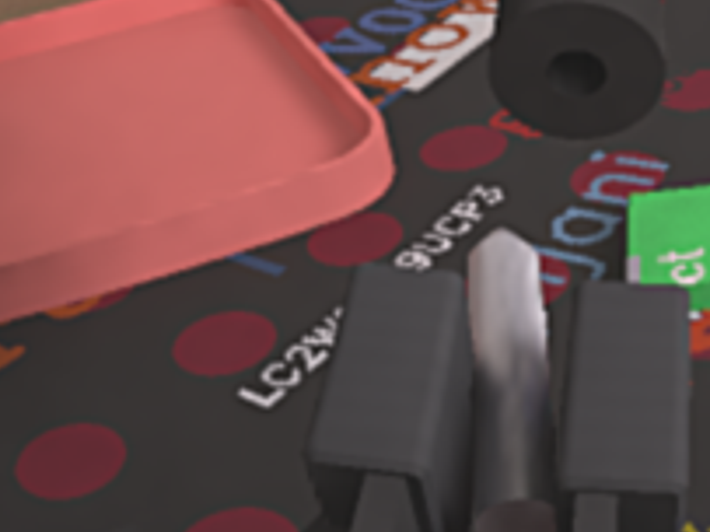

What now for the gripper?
Swing the held component's tail end 6 degrees left and 9 degrees away from the camera, pivoting on its tip. Move the held component 5.5 mm right and 0.5 mm towards the camera. Then slide it straight in.
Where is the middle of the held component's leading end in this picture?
x=501, y=239
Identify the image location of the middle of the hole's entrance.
x=576, y=73
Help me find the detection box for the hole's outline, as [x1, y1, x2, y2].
[545, 50, 606, 97]
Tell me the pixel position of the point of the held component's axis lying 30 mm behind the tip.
x=519, y=506
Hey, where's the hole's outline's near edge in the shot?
x=578, y=50
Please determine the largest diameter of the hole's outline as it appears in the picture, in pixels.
61 px
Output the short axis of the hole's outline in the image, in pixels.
47 px
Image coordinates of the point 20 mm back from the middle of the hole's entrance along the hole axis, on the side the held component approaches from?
x=570, y=216
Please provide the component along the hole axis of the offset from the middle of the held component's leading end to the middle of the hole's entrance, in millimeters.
23.0 mm
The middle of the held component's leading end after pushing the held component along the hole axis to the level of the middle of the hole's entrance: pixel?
x=518, y=73
